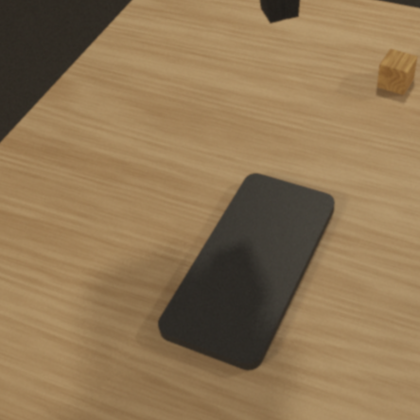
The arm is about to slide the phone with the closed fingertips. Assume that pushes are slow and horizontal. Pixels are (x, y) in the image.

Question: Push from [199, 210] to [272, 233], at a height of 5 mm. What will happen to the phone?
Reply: It slides, and turns clockwise by about 30° (seen from above).
